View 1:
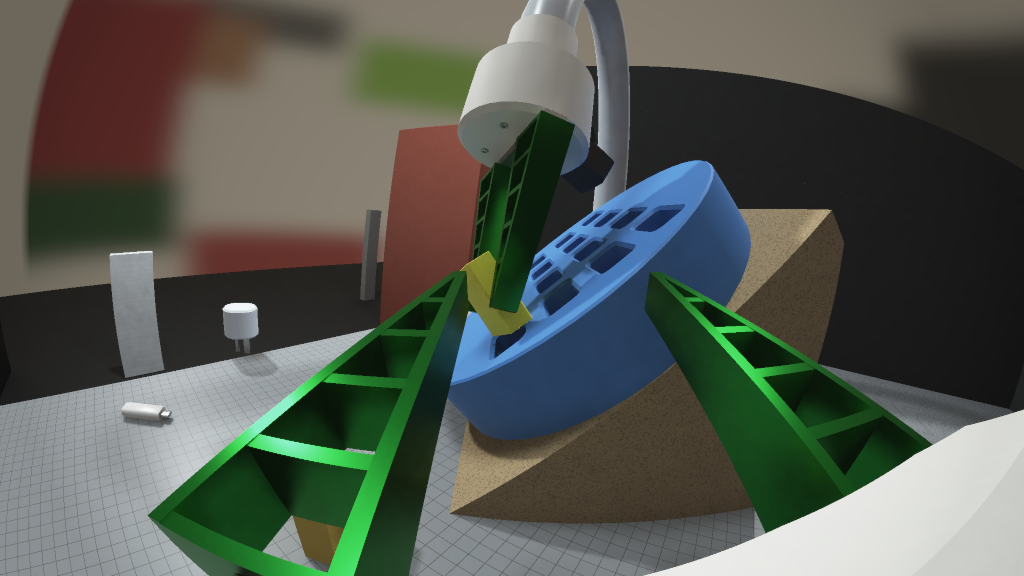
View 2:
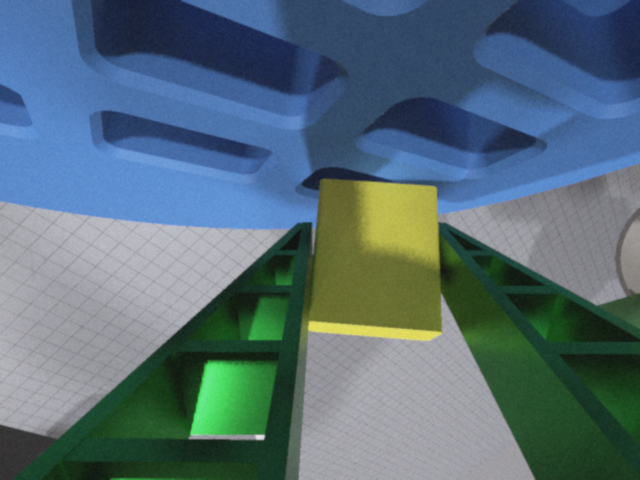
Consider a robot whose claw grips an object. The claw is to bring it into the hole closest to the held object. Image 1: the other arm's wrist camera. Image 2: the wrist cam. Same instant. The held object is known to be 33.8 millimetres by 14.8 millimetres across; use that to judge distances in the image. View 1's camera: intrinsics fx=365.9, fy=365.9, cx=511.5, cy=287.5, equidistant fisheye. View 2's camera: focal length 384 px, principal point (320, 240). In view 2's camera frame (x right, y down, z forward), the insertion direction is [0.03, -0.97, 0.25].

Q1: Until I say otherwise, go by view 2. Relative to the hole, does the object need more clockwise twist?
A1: Yes.

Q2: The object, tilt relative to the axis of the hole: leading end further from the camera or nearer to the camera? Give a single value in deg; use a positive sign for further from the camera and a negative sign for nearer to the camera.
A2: 8

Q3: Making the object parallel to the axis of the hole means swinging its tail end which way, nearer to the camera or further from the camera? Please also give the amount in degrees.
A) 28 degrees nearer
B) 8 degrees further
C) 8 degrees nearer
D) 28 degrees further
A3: B

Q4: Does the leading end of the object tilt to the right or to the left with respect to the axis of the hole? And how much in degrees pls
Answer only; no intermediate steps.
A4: 2 degrees right

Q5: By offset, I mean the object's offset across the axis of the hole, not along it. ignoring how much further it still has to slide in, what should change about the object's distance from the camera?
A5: make it farther

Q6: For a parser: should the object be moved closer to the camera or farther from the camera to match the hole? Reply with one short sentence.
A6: It should be moved farther from the camera.

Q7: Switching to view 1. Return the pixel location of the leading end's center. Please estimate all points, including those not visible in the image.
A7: (511, 327)

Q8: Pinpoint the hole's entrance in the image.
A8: (507, 335)

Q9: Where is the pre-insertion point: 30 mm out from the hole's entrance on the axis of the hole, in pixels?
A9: (472, 294)

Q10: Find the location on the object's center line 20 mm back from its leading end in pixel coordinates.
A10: (491, 297)

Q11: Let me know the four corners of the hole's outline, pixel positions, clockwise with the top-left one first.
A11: (494, 335), (520, 315), (523, 335), (491, 359)

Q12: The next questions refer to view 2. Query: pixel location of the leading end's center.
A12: (375, 194)

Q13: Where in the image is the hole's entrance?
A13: (367, 193)

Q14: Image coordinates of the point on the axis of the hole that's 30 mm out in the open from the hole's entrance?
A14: (367, 288)

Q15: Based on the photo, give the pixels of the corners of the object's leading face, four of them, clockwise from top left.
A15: (320, 177), (438, 185), (425, 209), (320, 202)

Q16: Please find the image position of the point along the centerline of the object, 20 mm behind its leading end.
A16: (373, 256)

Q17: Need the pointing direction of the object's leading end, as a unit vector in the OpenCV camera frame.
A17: [0.08, -0.92, 0.38]

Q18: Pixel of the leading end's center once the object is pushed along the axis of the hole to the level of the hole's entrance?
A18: (375, 188)

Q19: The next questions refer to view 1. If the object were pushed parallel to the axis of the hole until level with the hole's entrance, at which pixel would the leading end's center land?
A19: (513, 330)

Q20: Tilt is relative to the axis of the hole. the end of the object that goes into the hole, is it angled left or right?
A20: left

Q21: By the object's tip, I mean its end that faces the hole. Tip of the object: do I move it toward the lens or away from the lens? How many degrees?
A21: Away from the lens, 5°

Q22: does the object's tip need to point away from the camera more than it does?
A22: yes
